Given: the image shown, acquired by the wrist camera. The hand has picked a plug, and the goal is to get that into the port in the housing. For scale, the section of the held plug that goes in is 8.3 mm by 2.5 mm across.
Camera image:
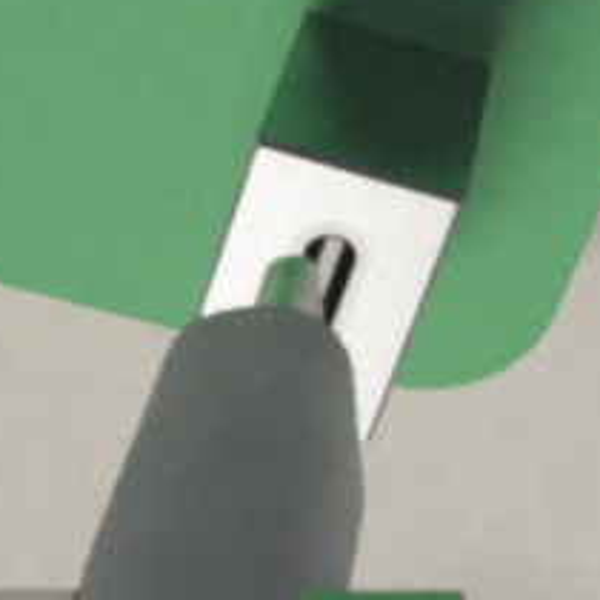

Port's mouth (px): (314, 300)
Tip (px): (296, 330)
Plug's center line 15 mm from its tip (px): (228, 576)
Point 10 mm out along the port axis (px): (270, 443)
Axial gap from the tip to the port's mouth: 0.0085 m
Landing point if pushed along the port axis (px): (332, 215)
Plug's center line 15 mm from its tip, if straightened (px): (214, 597)

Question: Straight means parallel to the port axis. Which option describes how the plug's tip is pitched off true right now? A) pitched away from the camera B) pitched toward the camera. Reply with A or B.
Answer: A

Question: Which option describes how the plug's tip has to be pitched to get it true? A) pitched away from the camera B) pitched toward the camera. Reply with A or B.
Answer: B

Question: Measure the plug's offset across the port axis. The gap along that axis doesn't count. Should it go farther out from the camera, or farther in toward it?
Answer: Farther out from the camera, 5.3 mm.

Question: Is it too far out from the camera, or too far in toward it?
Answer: Too far in toward the camera, 5.3 mm.

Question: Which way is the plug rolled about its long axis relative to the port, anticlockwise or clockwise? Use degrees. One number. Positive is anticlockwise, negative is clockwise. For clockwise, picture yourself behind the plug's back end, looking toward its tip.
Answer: 20.5

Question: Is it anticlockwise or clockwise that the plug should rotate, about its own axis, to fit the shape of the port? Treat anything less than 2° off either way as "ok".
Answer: Clockwise

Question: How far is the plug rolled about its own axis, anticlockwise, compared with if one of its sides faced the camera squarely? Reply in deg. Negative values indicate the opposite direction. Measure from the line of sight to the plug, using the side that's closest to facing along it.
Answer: 16.9
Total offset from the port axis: 0.0053 m
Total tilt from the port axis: 4.4°
